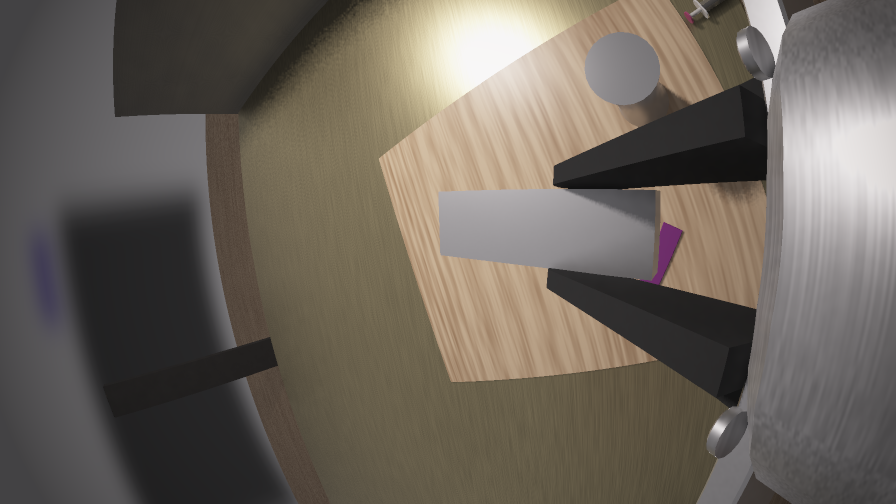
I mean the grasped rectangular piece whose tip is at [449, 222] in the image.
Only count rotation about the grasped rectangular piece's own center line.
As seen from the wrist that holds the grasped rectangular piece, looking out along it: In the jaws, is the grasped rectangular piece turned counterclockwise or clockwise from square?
Counterclockwise

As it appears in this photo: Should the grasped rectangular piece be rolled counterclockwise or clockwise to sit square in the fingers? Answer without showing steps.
Clockwise

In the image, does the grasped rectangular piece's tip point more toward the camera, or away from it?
Away

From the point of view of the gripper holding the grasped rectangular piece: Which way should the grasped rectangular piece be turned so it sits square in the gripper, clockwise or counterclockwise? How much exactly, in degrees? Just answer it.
6.2° clockwise
